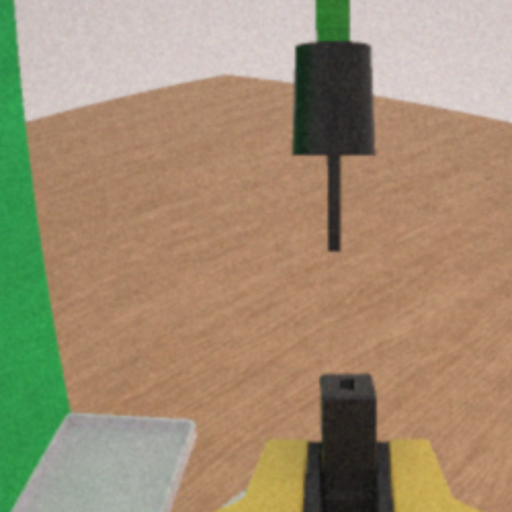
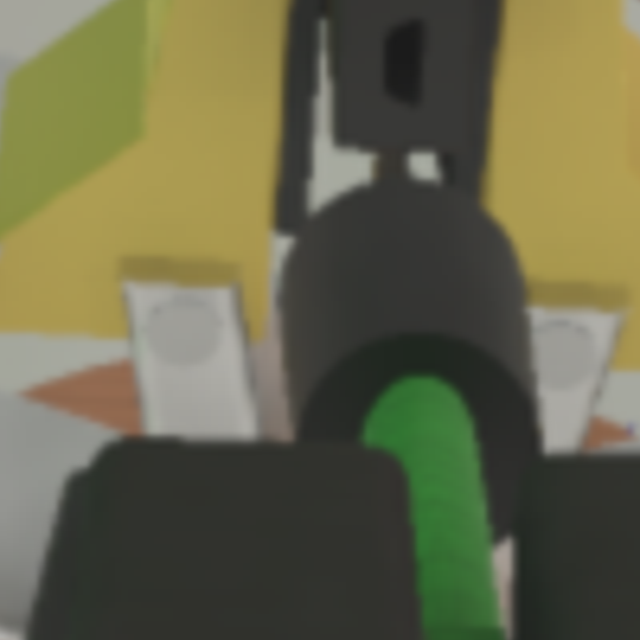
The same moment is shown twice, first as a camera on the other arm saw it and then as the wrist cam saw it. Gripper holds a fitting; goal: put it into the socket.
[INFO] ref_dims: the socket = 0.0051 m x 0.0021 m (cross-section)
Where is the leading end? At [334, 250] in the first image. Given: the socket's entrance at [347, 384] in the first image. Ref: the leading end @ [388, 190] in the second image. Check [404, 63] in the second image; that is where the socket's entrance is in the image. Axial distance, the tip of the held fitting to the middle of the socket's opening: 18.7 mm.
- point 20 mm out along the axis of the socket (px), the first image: [346, 241]
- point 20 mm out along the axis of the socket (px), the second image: [422, 215]
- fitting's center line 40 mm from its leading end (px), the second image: [437, 617]
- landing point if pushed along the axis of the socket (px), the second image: [375, 49]
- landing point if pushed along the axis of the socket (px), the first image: [335, 382]

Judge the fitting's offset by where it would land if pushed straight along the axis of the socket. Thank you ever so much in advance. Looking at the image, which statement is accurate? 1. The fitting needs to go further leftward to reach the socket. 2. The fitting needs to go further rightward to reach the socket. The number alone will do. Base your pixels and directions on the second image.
2

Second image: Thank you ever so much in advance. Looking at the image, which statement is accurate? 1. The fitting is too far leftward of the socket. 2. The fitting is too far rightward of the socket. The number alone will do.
1

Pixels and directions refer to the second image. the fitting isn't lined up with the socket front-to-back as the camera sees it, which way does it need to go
back, away from the camera

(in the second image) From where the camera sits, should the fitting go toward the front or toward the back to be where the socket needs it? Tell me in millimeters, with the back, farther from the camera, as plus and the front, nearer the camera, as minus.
+0.9 mm

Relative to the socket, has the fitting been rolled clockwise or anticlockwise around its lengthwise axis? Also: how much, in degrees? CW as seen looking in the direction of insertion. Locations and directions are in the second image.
clockwise, 1 deg

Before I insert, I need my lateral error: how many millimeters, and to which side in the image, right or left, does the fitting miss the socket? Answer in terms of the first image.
1.6 mm, left

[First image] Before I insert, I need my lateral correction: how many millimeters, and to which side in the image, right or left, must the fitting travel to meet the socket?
1.6 mm, right
